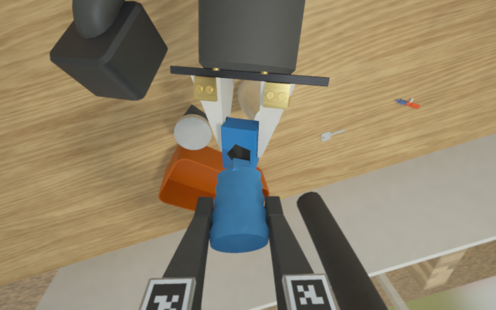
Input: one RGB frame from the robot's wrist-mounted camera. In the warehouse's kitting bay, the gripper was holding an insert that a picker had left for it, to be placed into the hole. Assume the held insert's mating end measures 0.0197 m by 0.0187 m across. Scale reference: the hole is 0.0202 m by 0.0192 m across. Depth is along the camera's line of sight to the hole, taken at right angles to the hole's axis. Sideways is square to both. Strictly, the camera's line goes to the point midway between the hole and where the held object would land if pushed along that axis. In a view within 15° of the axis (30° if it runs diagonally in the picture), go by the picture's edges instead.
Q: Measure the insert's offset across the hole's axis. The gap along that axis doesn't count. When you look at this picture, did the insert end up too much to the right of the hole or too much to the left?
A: right

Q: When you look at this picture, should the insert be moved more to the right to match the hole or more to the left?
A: left

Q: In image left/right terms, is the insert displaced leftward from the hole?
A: No

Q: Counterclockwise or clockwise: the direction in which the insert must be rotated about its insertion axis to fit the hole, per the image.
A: clockwise

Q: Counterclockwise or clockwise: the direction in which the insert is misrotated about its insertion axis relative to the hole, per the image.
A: counterclockwise

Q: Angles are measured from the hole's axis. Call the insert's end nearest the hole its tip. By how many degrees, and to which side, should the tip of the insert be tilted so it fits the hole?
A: 15° to the right

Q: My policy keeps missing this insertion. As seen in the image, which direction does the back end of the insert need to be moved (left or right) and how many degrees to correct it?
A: Left, 15 degrees

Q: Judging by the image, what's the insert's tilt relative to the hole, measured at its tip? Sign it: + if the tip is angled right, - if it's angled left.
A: -15°
